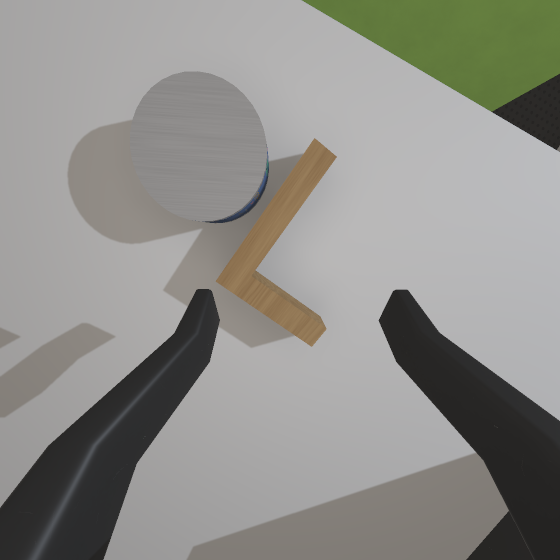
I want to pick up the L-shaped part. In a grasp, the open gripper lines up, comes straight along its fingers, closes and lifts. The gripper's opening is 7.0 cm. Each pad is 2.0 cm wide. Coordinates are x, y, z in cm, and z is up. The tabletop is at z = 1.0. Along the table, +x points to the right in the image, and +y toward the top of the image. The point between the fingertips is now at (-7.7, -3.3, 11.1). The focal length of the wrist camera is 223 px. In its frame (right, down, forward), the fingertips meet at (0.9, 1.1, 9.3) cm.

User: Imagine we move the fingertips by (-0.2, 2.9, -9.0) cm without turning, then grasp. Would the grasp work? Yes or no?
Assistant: No
